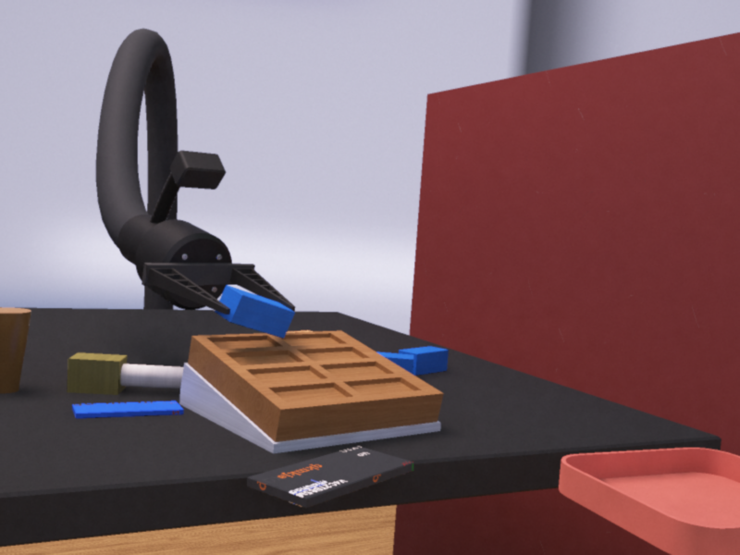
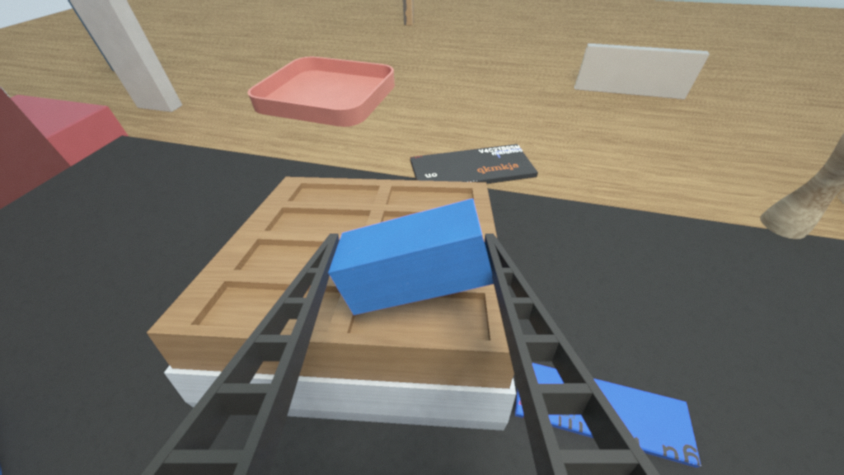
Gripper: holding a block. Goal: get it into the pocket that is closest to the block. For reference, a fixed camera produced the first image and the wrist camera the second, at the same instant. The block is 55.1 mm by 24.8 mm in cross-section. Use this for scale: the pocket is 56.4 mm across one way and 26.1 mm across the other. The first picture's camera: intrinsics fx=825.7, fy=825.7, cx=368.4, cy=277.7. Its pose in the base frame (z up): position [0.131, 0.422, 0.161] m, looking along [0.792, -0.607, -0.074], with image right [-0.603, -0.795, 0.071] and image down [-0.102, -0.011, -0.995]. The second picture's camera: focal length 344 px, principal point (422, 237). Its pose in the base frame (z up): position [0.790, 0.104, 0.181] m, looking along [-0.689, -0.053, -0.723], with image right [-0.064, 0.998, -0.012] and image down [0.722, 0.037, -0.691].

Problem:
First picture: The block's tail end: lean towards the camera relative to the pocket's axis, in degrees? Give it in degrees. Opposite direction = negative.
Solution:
-9

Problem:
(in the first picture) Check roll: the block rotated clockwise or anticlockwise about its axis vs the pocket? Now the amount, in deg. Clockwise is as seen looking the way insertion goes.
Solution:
Anticlockwise, 4 degrees

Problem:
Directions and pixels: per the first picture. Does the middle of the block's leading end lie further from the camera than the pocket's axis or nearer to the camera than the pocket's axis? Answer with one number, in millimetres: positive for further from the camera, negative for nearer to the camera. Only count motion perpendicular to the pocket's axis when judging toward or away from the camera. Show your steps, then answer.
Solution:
The first picture: leading end at (249, 325), pocket at (245, 341)
The second picture: leading end at (422, 279), pocket at (420, 311)
Let g be the gap along the axis, d the offset away from the first picture's camera, and s the offset to the right in the first picture
s ≈ 1.4 mm
In the first picture it looks 13.3 mm out along the axis: 0.95 g + 0.32 d = 13.3
In the second picture it looks 12.9 mm out along the axis: 0.68 g - 0.61 d + 0.42 s = 12.9
Solving: g = 15.1 mm, d = -3.3 mm
Final answer: -3.3

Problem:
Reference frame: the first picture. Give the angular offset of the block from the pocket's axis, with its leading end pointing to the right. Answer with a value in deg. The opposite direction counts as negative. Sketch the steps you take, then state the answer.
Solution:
Leading end at (249, 325)
20 mm back along its center line: (259, 302)
If it were straight, that would be at (253, 301)
The difference has a component of 6.3 px to the right
At about 1.27 px/mm, that's 6.3 / 1.27 = 5.0 mm
Its tail end leans asin(5.0 / 20) = 14° that way, so its leading end points to the left
Final answer: -14
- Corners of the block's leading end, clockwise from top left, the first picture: (215, 312), (267, 328), (282, 338), (230, 322)
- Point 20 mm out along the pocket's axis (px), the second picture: (420, 276)
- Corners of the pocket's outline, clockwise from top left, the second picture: (360, 287), (485, 292), (490, 340), (347, 333)
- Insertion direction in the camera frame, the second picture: [0.00, 0.82, 0.58]
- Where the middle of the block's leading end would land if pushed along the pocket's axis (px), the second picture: (422, 305)
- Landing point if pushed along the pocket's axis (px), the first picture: (246, 343)
